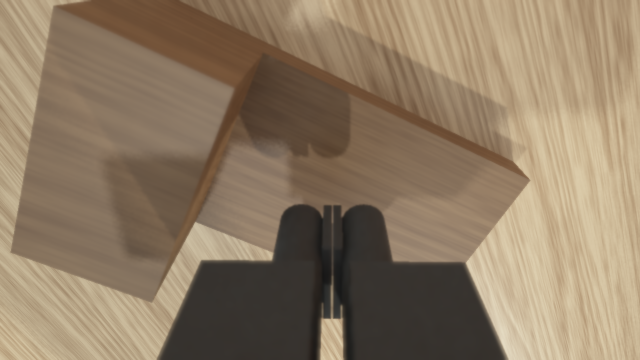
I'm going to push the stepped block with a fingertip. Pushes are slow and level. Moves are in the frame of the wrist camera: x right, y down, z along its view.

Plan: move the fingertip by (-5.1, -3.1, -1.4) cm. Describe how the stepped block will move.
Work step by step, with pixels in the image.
The push goes from (332, 238) to (118, 114).
In the image, it goes mostly left.
The center of mass is at (247, 161). Projected to the push's height, it's at (236, 185).
The push's line passes through the center of mass.
Pushing left, through the center of mass, slides it with almost no turn.
Answer: It slides along with almost no turn.

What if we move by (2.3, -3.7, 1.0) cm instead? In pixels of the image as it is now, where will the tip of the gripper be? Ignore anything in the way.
(411, 107)
